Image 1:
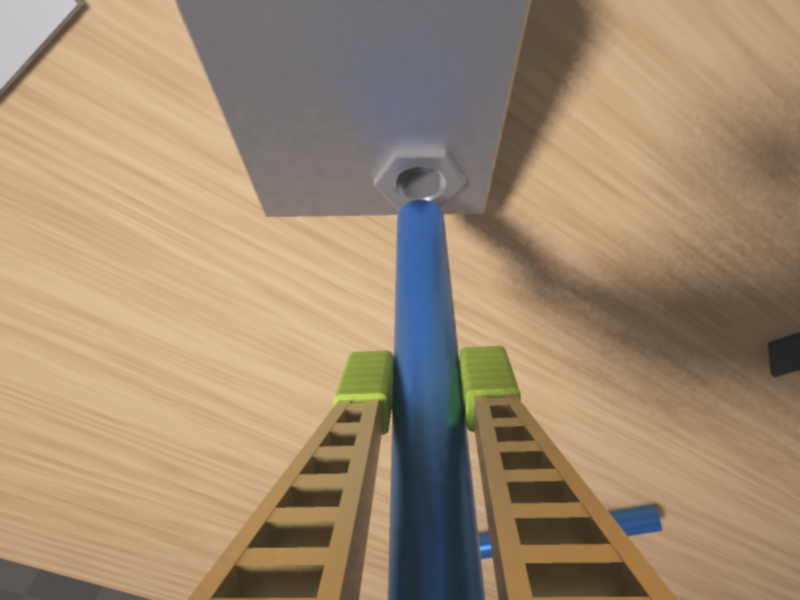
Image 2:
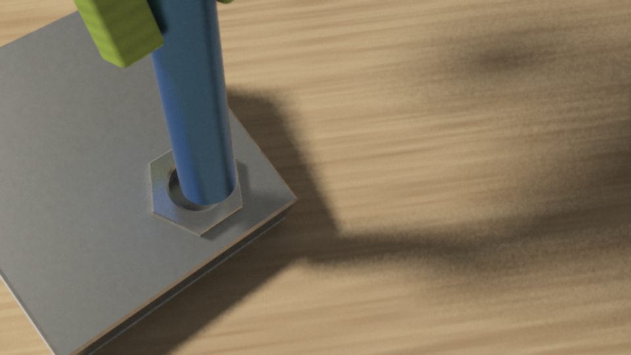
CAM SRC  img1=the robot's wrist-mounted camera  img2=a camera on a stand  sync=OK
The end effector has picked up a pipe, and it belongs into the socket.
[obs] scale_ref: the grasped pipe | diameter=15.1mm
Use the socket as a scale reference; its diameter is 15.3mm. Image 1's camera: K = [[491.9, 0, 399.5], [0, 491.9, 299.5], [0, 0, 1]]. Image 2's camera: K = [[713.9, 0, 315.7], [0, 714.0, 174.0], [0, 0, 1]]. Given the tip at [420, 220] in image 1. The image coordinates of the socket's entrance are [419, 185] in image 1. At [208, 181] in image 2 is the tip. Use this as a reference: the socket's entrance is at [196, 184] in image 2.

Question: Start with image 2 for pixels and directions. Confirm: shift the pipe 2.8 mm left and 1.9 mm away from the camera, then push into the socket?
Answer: Not yet. Swing the pipe's rear end 17 degrees right and 12 degrees toward the camera, pivoting on its tip. Then make that move, and push it straight in.
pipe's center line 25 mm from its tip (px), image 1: [422, 269]
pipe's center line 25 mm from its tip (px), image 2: [198, 123]
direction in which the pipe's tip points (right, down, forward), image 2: [-0.03, 0.57, 0.82]
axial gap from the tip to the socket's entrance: 11.3 mm
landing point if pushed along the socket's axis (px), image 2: [203, 193]
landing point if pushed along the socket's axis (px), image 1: [419, 192]
